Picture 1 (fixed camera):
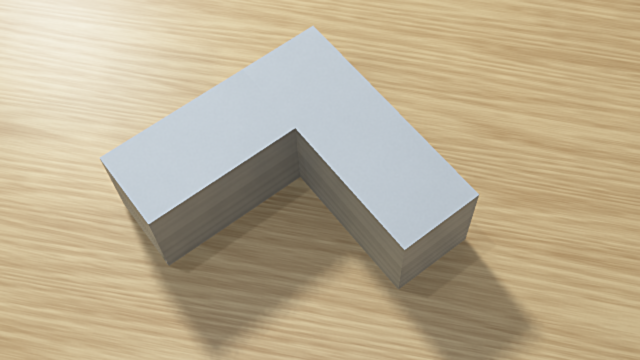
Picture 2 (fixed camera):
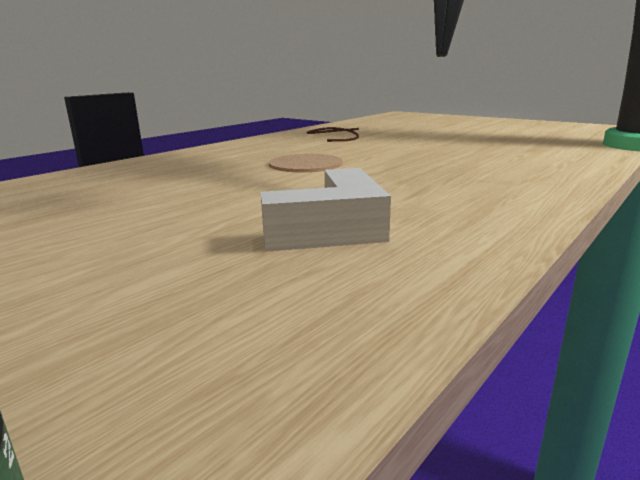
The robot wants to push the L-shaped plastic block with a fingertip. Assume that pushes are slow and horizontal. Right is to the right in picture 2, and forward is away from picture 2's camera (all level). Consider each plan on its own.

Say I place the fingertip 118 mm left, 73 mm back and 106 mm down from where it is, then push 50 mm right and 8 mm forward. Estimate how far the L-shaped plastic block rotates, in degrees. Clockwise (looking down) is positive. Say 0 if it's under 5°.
36

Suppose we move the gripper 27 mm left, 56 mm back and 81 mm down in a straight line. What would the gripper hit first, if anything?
Nothing

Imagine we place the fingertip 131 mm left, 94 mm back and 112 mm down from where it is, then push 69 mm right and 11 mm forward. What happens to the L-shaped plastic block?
It slides, and turns clockwise by about 45° (seen from above).

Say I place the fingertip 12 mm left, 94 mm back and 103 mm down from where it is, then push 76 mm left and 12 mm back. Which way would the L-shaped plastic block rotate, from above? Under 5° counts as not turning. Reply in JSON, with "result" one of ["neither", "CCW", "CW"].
{"result": "CW"}

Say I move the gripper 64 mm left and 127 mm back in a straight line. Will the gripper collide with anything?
No

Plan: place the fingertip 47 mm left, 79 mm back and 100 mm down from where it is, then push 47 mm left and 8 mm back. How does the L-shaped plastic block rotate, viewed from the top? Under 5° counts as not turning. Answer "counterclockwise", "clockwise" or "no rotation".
counterclockwise
